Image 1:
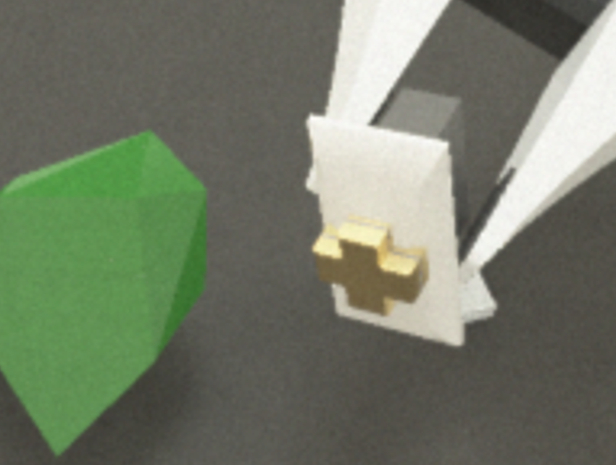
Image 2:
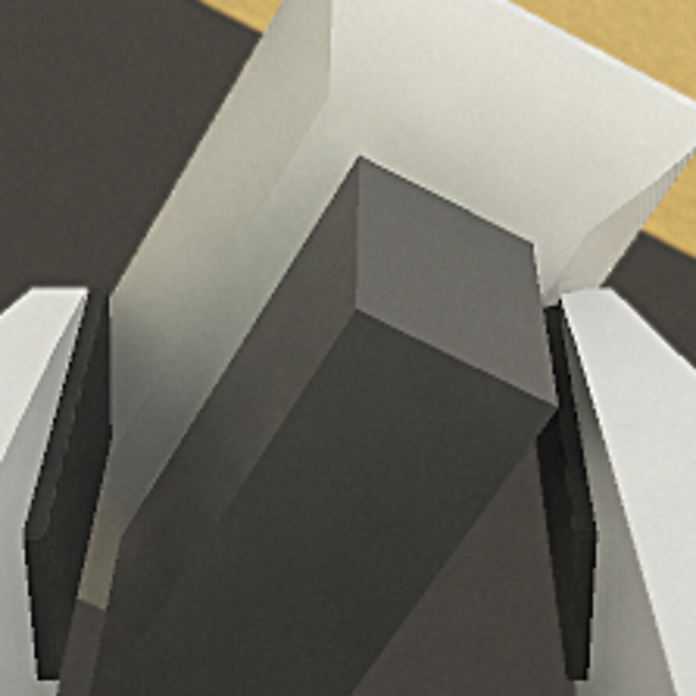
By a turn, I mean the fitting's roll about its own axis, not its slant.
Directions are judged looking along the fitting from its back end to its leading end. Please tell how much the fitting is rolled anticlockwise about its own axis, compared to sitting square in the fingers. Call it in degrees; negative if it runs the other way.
-29
